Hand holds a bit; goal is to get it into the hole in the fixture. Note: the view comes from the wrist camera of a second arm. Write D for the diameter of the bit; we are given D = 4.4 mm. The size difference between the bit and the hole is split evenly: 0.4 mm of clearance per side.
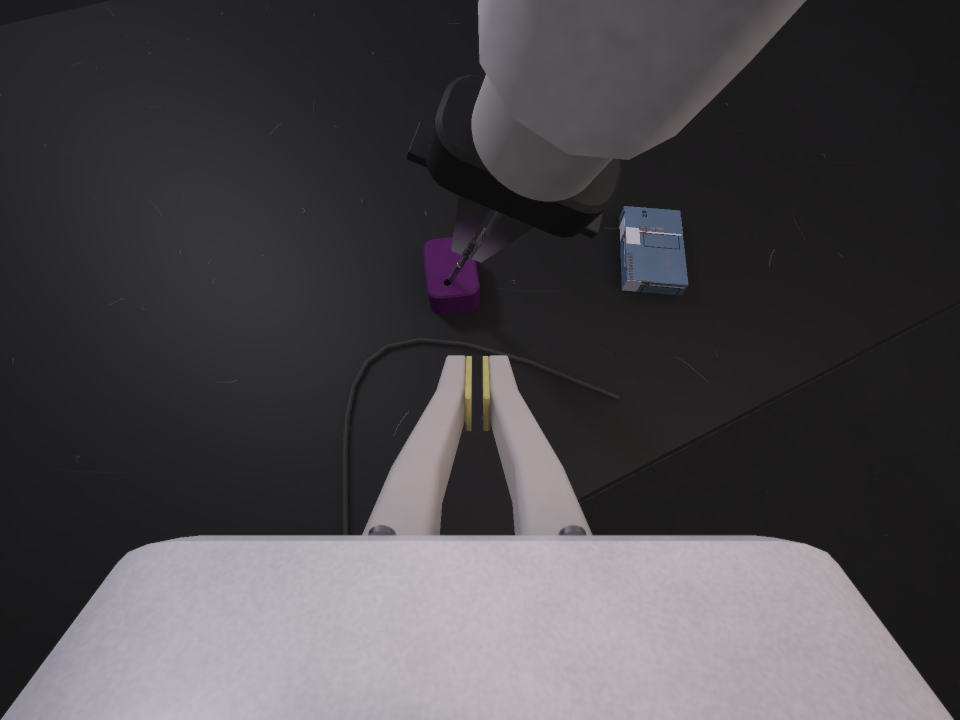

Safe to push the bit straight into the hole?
Not yet. Tilt the bit's upper end 13.0° left and 17.2° to the far side, pivoting on its lower end. Move the bit 0.27 cm left and 0.11 cm to the near side. Then push it straight in.
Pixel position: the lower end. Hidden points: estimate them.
(451, 279)
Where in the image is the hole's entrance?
(447, 282)
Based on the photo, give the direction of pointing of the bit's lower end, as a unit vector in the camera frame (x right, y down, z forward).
[-0.26, 0.16, 0.95]
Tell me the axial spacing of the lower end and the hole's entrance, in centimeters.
0.18
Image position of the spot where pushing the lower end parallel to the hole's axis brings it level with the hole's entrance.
(451, 280)
